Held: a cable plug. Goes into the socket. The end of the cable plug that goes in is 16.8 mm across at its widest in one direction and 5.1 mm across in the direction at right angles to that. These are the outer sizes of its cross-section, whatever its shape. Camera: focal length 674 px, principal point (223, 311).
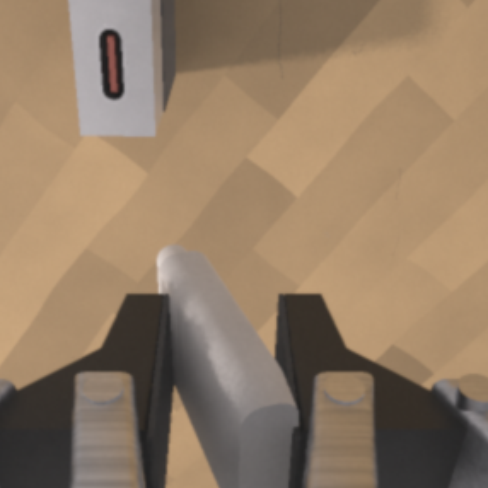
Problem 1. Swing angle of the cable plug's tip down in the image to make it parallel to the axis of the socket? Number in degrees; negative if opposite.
+2
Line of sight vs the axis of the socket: 13°
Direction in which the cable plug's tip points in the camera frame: [-0.32, -0.51, 0.80]
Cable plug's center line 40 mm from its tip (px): (260, 453)
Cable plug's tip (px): (173, 289)
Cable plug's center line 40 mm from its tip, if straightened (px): (151, 457)

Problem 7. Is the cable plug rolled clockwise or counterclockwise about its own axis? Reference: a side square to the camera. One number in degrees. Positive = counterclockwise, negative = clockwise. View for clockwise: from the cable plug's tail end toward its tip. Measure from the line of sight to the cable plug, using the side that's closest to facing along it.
-22

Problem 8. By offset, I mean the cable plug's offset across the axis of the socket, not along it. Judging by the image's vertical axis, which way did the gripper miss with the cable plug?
Down

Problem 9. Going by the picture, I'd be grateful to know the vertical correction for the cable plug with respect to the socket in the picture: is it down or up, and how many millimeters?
Up, 20.4 mm

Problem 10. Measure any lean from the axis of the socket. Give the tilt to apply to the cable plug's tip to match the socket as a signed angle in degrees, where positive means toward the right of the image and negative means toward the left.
+18°

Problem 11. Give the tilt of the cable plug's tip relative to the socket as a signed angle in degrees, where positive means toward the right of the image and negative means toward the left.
-18°
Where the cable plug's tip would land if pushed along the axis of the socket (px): (192, 144)
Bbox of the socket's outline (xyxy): [98, 29, 124, 99]

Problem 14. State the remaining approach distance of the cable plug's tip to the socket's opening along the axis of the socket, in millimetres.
Unclear when looking along the axis: about 77 to 97 mm. A side view would help.
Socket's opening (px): (111, 65)

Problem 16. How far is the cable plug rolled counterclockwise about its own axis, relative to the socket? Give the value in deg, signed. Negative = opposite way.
+1
